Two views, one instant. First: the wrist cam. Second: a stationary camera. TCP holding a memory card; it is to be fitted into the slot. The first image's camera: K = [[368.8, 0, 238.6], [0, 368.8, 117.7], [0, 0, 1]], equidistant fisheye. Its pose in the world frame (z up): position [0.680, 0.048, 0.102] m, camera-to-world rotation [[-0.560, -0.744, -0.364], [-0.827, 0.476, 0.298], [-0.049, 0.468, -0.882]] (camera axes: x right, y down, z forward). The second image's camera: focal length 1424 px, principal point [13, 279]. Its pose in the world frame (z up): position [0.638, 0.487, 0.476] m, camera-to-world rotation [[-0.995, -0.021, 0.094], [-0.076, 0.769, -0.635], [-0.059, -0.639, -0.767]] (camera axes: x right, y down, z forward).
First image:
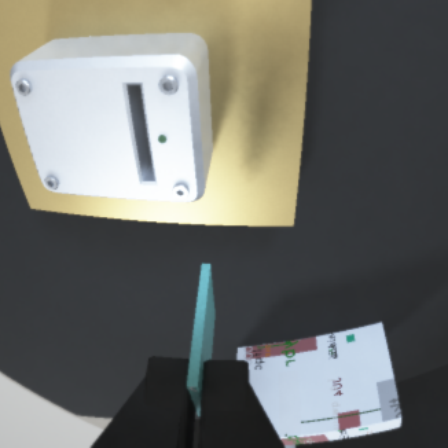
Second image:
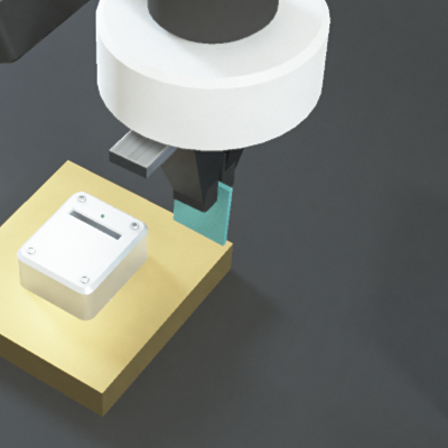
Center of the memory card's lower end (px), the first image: [209, 290]
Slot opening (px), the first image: [140, 138]
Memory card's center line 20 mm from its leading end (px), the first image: [202, 357]
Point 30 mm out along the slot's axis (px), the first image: [91, 235]
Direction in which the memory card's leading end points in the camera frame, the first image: [0.03, -0.48, 0.88]
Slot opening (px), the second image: [95, 223]
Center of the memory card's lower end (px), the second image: [199, 231]
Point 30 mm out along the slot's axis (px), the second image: [94, 173]
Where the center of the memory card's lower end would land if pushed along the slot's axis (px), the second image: [198, 246]
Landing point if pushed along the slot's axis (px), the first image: [212, 265]
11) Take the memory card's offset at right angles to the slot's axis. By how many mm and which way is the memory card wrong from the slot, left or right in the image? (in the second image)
42.2 mm right
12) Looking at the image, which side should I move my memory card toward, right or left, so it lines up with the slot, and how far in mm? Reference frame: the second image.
Left, 42.2 mm
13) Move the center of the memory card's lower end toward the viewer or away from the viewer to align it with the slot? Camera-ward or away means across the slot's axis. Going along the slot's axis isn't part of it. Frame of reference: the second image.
Away
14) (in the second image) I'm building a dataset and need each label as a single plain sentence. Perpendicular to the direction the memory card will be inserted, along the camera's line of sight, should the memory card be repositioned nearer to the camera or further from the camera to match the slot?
It should be repositioned further from the camera.
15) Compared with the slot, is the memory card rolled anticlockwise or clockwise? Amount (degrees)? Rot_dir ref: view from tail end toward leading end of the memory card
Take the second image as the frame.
0.5 degrees clockwise
